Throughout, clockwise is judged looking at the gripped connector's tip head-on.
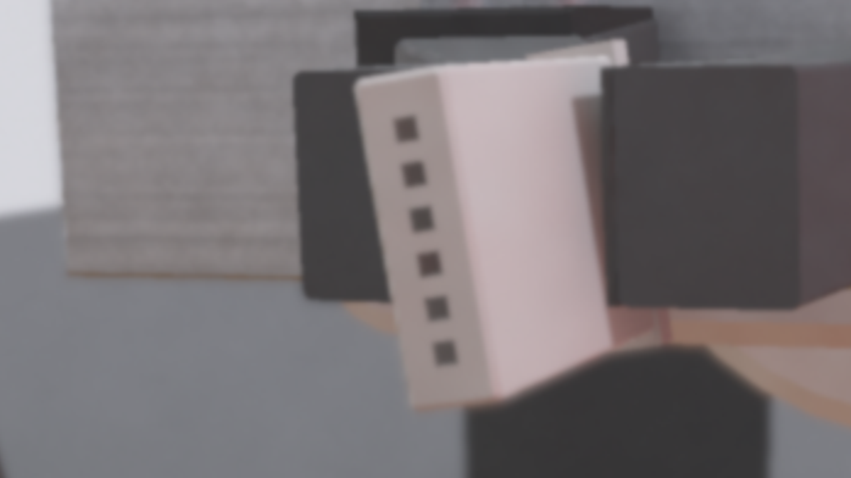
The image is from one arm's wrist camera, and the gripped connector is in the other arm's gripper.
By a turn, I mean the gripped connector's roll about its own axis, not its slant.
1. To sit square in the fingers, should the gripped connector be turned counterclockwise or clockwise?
clockwise

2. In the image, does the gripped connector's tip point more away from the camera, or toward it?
toward

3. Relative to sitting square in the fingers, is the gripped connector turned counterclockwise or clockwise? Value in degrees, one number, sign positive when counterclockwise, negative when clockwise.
8
